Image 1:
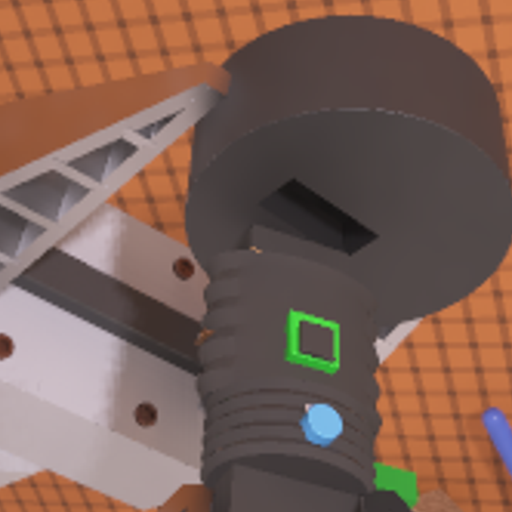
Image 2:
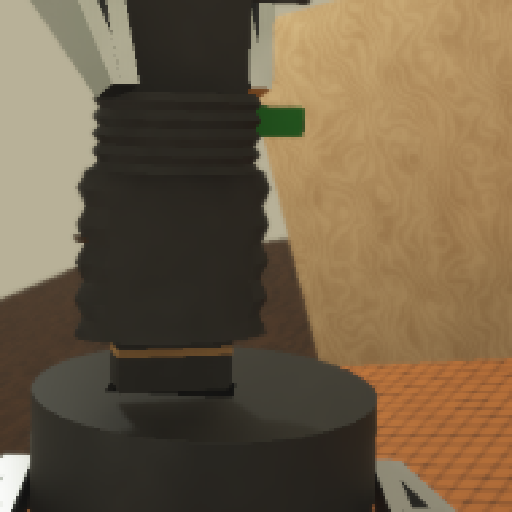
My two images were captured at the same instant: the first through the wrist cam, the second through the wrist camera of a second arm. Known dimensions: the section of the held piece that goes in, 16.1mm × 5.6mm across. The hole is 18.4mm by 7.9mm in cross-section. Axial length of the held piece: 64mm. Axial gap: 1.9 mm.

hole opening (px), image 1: (319, 220)
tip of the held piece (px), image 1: (293, 249)
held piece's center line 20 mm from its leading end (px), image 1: (291, 357)
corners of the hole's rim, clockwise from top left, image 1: (256, 203), (293, 177), (380, 236), (343, 260)
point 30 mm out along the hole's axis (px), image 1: (319, 387)
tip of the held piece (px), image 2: (170, 386)
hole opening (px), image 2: (171, 387)
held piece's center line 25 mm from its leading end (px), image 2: (175, 208)
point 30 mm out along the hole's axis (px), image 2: (177, 182)
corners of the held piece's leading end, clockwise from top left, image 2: (112, 383), (217, 378), (228, 389), (119, 394)
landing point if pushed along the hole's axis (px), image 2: (169, 399)
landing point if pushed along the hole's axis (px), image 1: (293, 239)

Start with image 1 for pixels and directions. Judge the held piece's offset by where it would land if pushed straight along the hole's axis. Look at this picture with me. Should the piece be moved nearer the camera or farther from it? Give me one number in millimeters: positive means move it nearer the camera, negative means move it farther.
+4.6 mm

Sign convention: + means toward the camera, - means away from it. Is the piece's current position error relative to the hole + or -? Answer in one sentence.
The error is -.

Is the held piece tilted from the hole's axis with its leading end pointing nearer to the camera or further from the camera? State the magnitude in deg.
0 degrees

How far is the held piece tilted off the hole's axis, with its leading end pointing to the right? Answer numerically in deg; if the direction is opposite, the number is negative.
0

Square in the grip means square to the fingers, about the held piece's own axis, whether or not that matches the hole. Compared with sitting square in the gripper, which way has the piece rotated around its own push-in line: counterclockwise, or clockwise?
It has rotated clockwise, by 24 degrees.

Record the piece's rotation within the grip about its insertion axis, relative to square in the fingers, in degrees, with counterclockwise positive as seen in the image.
-24°

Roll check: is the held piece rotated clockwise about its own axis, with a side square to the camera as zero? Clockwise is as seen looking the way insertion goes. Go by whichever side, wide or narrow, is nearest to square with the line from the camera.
yes

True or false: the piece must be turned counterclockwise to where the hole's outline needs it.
False

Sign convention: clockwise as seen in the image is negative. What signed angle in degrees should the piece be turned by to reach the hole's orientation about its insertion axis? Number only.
-19
